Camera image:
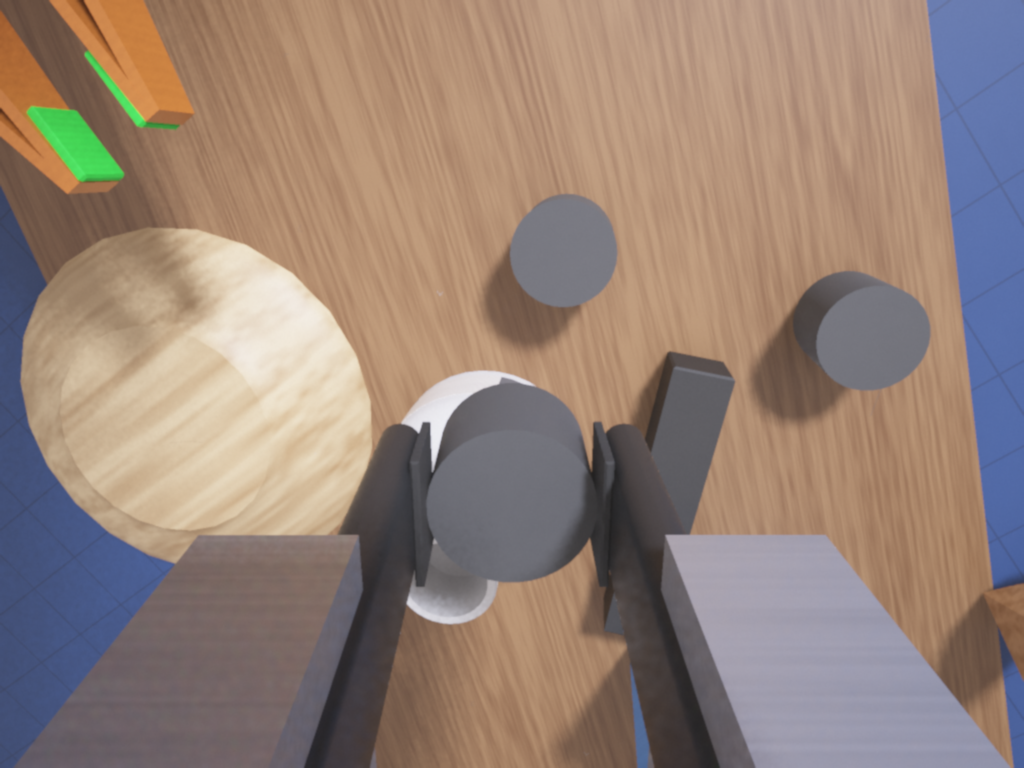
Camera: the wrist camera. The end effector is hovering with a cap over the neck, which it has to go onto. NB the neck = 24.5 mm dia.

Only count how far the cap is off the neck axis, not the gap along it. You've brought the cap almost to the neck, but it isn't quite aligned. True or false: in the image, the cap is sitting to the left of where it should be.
False
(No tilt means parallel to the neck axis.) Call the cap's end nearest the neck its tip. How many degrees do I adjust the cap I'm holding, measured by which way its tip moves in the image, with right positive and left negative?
6°
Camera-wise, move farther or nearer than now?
Farther
